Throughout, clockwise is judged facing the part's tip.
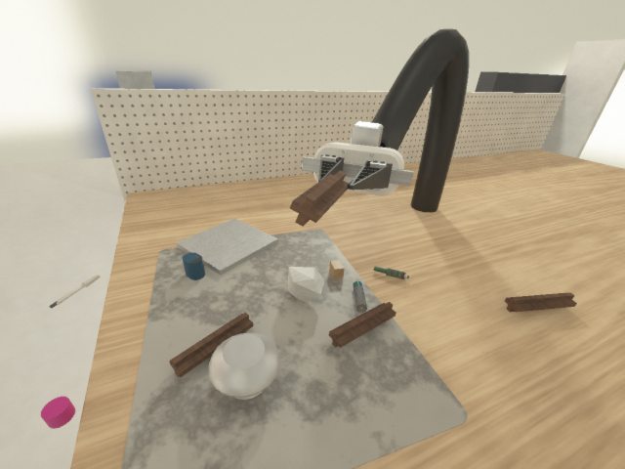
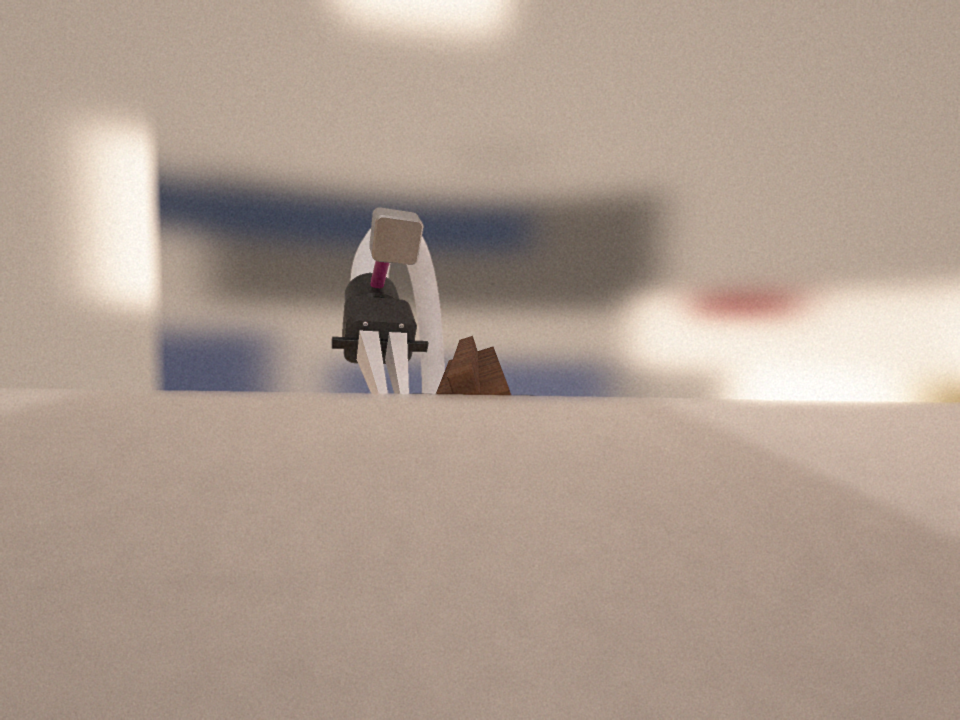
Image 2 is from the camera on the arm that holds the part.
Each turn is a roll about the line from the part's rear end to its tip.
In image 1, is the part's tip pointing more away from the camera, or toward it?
toward
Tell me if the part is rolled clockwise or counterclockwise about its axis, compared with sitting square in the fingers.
clockwise
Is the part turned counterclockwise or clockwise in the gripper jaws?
clockwise
